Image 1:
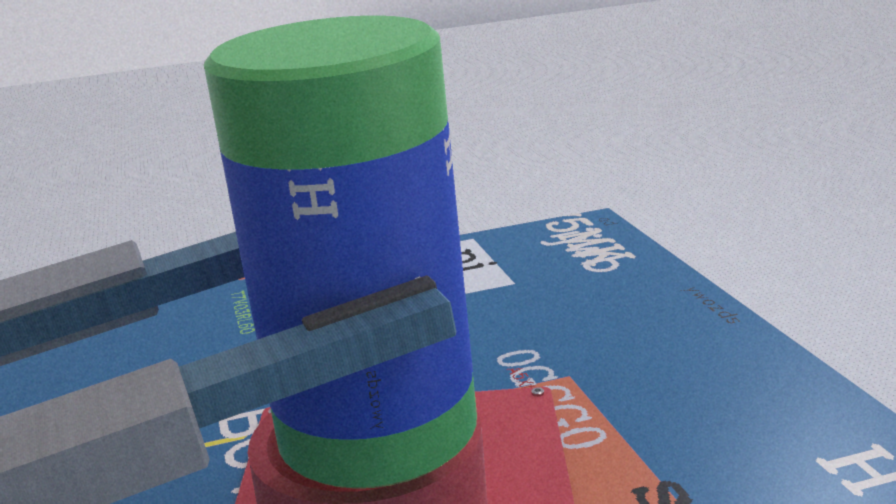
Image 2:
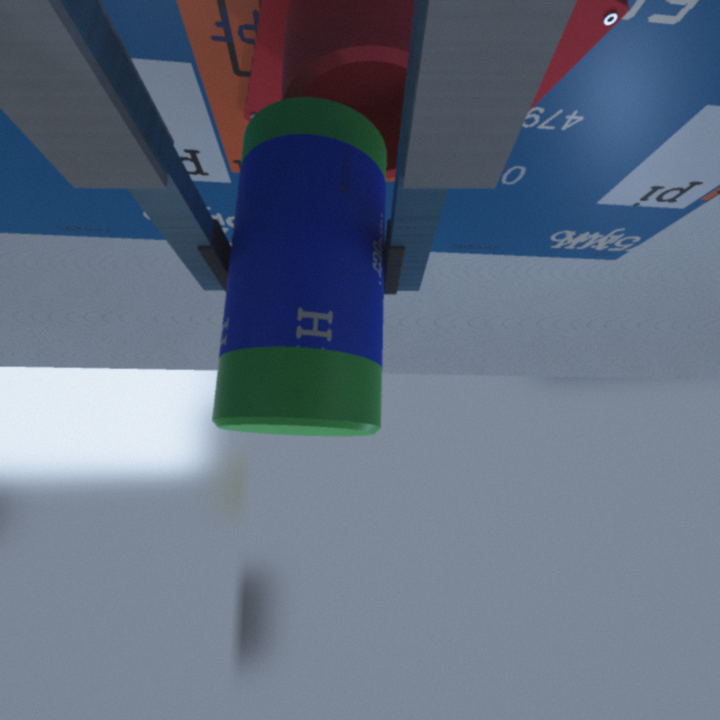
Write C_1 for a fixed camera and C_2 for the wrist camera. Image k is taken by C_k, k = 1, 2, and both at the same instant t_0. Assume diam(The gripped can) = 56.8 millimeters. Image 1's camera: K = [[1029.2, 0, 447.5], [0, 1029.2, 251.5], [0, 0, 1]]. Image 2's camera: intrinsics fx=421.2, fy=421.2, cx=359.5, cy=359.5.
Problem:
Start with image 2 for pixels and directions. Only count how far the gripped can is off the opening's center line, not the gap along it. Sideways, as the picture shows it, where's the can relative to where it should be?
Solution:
Too far left
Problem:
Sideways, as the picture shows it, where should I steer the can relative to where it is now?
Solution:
Further right
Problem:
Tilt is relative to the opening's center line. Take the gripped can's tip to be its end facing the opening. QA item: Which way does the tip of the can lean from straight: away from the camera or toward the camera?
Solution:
The tip leans 2° away from the camera.
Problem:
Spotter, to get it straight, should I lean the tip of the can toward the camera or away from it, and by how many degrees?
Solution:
Toward the camera, 2°
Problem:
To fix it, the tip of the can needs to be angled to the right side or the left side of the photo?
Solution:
It needs to be angled to the left side.
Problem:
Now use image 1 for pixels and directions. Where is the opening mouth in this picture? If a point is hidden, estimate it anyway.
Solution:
(365, 433)
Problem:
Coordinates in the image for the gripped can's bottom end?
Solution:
(378, 430)
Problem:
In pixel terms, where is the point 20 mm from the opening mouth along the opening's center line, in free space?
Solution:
(357, 375)
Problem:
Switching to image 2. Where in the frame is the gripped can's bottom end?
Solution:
(316, 151)
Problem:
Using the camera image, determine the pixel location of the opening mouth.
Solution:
(368, 126)
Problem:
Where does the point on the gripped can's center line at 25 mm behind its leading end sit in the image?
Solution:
(312, 206)
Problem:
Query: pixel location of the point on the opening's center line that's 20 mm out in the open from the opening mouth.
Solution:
(368, 169)
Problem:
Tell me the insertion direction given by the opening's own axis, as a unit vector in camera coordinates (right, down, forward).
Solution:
[0.00, -0.98, 0.21]
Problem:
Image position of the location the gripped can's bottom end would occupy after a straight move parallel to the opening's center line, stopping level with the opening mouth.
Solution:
(317, 123)
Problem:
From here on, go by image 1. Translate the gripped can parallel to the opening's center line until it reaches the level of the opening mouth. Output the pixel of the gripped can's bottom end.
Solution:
(382, 469)
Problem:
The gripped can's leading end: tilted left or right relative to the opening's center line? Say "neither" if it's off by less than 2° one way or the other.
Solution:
neither
